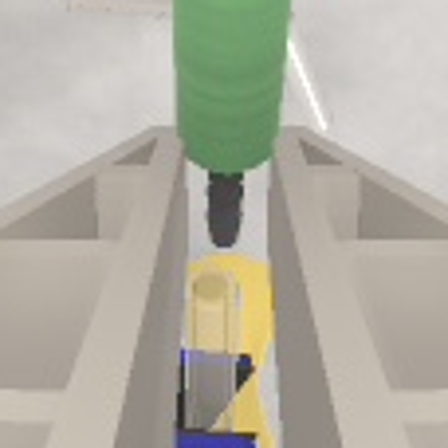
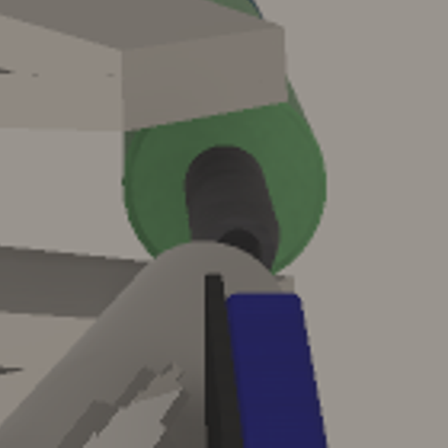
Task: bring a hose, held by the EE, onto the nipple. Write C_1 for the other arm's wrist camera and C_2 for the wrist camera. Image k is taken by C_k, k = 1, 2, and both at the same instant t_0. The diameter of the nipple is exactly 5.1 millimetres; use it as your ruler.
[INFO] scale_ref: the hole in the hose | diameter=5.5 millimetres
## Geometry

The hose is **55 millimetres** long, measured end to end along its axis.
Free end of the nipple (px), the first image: (223,236)
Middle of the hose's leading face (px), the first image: (210,286)
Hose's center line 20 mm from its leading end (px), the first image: (210,360)
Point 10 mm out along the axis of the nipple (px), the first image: (222,271)
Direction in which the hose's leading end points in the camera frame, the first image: [0.01, -0.73, -0.68]
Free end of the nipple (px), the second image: (238,252)
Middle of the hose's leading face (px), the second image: (207,327)
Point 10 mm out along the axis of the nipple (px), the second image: (245,286)
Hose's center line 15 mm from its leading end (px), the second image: (162,390)
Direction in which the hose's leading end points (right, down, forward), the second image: [0.18, 0.05, 0.98]
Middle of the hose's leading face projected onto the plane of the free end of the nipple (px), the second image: (202,286)
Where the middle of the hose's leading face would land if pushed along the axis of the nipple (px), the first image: (211,248)
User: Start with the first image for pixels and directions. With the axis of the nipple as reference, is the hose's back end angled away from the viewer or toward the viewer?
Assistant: Toward
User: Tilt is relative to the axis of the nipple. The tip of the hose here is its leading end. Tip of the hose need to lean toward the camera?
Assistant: Yes
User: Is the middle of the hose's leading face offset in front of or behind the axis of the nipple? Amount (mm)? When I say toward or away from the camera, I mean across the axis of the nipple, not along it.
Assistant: In front, 2.1 mm
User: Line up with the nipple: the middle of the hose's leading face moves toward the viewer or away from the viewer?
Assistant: Away
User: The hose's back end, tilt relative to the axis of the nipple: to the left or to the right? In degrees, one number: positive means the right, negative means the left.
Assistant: 1
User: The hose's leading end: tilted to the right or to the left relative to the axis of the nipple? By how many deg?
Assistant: Left, 1°
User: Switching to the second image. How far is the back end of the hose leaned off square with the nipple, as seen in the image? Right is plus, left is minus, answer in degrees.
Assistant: -9°
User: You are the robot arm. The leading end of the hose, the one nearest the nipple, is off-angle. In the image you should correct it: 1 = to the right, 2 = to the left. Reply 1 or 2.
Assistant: 2
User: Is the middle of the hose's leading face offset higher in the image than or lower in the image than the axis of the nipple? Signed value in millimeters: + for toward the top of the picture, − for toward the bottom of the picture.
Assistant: -1.8
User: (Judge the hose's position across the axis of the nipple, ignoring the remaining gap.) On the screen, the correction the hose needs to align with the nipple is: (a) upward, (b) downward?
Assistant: (a) upward
